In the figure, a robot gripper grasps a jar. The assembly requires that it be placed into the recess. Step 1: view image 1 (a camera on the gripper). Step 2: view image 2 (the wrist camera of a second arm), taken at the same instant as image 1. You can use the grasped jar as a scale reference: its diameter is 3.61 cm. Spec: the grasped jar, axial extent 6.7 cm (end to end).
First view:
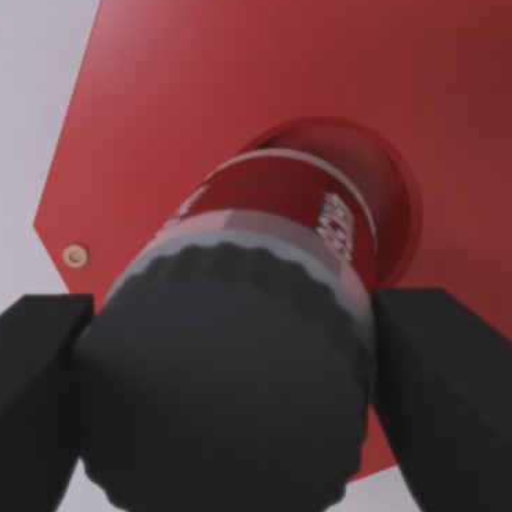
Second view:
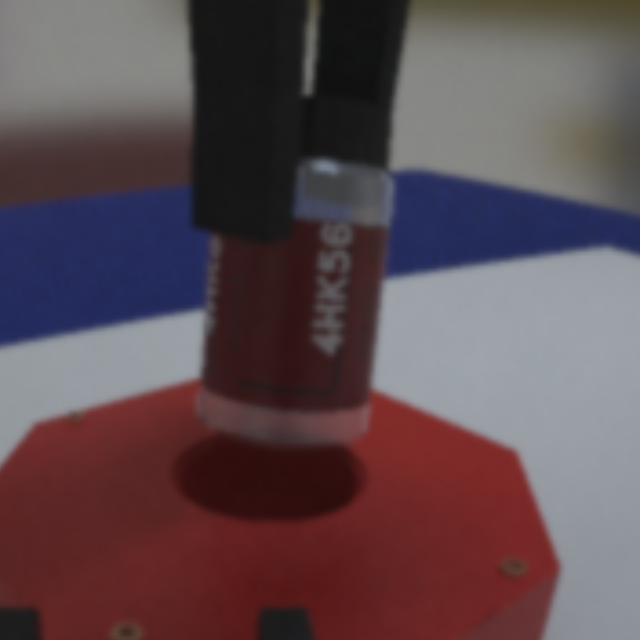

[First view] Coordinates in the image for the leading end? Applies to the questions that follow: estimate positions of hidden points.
[278, 243]

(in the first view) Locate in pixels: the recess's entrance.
[316, 224]

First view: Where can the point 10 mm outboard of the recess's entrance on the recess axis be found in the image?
[322, 239]

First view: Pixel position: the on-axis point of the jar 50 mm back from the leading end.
[235, 355]

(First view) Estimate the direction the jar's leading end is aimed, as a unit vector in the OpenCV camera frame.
[0.16, -0.37, 0.92]

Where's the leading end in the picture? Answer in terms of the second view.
[281, 427]

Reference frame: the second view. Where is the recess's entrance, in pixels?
[269, 471]

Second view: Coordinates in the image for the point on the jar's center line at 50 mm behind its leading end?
[303, 189]

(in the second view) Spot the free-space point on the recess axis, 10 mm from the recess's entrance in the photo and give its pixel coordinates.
[271, 427]

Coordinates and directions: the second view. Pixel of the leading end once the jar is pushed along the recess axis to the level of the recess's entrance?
[280, 454]

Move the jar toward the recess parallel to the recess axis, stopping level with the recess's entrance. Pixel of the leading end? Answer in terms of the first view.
[275, 233]

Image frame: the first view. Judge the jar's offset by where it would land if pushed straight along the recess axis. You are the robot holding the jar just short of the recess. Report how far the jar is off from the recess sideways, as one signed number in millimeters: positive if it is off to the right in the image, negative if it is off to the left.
-8.0 mm

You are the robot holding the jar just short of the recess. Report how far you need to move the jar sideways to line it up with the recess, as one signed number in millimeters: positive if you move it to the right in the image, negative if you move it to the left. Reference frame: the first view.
+8.0 mm

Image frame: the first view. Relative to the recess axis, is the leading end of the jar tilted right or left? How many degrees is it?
right, 10°

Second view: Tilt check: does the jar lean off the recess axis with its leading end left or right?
left

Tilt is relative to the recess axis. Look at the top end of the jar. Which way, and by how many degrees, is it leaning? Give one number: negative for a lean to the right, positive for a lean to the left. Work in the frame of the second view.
-4°

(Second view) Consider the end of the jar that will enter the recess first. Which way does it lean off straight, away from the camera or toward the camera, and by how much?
Toward the camera, 9°
